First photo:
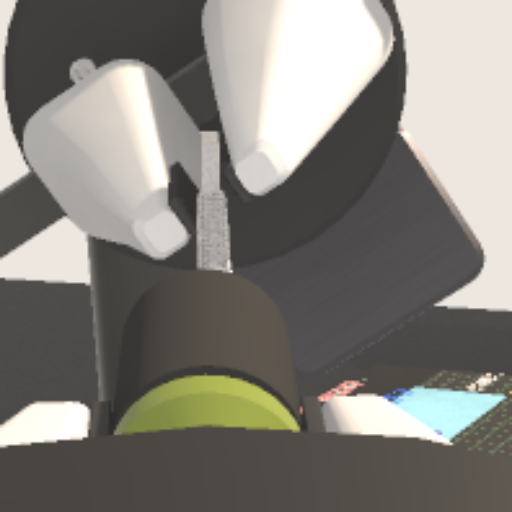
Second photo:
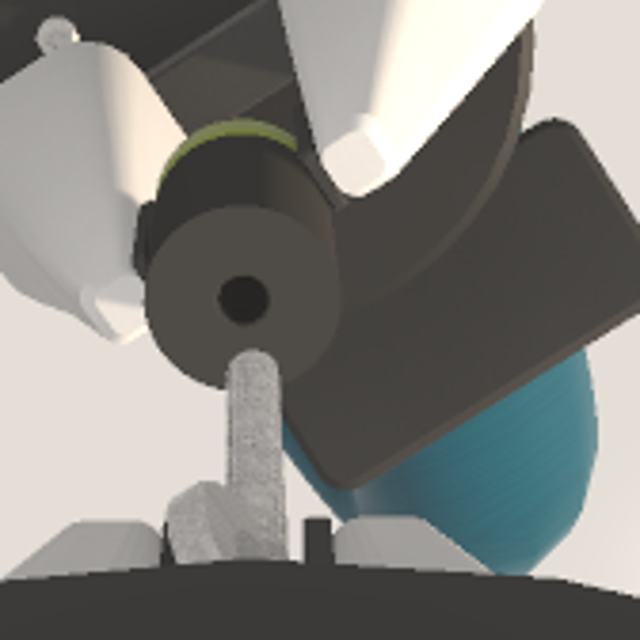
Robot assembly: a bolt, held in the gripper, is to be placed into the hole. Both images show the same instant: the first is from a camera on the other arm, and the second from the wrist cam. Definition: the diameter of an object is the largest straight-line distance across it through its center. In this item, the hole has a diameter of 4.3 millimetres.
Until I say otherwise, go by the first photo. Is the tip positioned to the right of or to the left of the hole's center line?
right

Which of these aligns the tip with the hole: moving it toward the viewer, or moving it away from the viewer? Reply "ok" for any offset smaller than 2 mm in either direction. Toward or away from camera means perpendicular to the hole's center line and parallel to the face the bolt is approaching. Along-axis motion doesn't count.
ok
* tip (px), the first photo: (215, 282)
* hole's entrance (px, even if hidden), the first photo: (204, 347)
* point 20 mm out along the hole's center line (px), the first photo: (203, 279)
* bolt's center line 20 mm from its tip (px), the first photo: (212, 228)
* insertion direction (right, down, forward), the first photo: [0.01, 0.38, -0.92]
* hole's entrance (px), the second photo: (242, 300)
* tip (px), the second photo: (252, 373)
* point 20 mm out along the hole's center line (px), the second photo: (243, 386)
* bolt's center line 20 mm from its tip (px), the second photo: (255, 480)
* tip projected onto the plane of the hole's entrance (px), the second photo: (251, 285)
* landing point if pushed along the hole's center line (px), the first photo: (218, 353)
